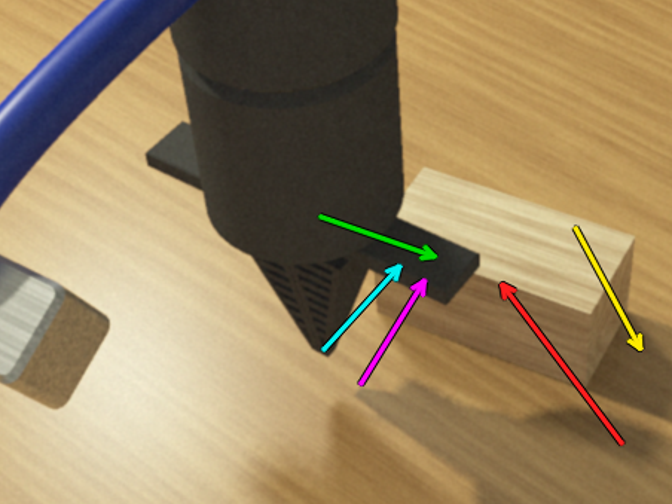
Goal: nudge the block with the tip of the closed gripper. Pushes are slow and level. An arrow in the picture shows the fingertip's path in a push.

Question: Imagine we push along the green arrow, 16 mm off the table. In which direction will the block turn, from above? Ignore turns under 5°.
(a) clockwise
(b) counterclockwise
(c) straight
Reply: c
